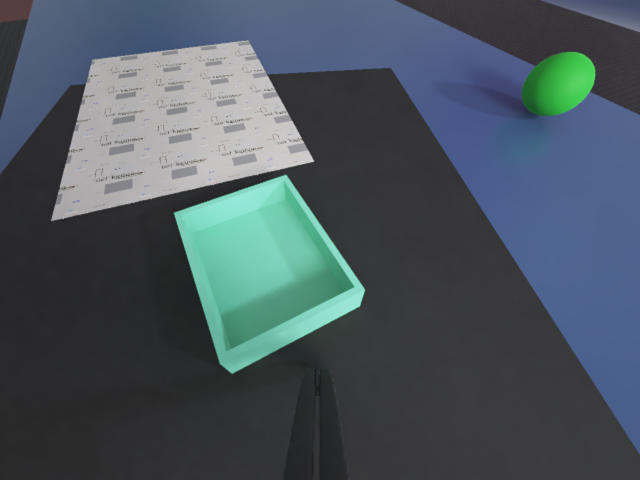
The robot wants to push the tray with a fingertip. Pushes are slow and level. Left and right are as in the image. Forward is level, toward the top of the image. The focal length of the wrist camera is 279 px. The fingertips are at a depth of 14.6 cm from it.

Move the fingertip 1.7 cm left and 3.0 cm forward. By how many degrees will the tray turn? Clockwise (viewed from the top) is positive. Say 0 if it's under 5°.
0

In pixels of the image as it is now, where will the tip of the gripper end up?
(289, 316)

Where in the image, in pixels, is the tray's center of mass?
(264, 261)

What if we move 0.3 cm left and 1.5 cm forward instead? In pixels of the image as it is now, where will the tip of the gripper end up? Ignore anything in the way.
(313, 343)
